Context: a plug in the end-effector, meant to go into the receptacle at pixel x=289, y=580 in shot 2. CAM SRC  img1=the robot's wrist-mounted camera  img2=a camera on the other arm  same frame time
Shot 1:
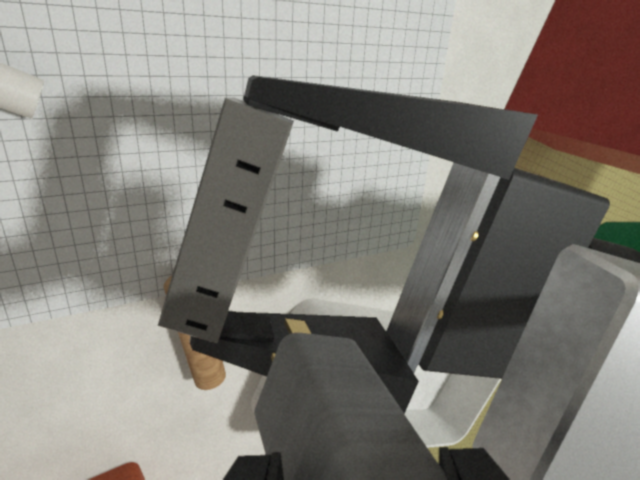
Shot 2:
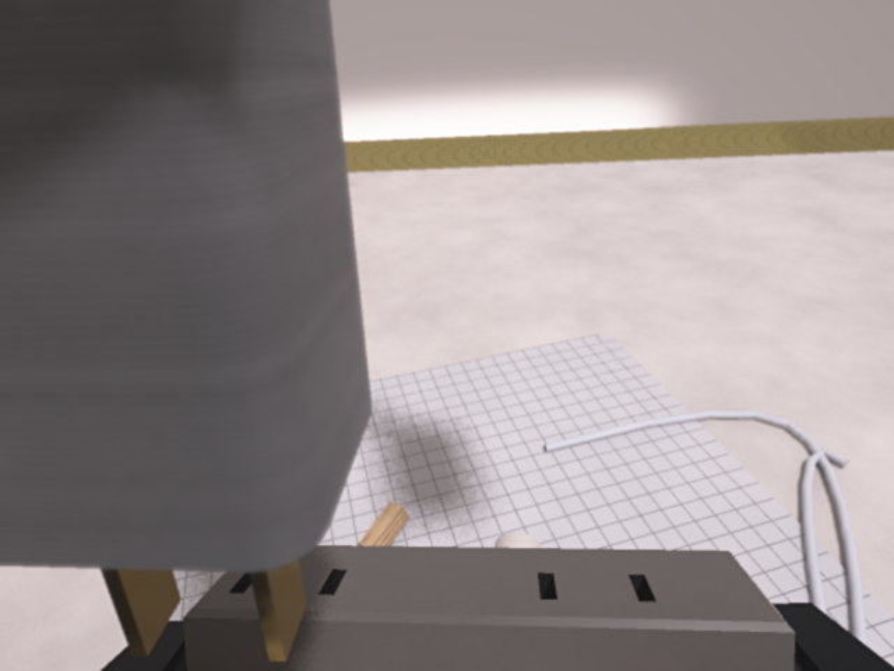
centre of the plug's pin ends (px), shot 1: [287, 338]
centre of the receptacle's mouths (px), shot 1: [201, 308]
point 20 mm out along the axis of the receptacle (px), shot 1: [186, 341]
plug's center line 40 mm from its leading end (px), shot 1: [333, 439]
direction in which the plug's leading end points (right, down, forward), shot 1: [-0.34, -0.39, 0.86]
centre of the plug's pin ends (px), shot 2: [223, 631]
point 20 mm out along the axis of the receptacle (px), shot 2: [281, 444]
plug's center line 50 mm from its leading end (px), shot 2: [63, 37]
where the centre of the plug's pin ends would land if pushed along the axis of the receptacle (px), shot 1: [288, 322]
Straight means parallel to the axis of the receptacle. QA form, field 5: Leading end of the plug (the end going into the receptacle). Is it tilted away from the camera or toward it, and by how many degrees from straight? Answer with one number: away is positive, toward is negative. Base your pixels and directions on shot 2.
17°
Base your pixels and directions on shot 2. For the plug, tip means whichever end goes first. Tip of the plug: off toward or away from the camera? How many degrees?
Away, 17°
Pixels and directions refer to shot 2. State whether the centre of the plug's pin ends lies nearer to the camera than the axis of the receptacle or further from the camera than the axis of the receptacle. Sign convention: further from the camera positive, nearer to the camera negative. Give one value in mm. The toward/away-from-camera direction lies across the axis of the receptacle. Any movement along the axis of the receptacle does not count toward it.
-27.5
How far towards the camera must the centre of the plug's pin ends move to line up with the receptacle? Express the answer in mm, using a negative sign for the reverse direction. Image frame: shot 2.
-27.5
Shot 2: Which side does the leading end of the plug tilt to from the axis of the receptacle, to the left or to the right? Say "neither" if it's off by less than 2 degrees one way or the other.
right
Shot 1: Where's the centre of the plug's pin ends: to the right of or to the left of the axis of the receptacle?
right
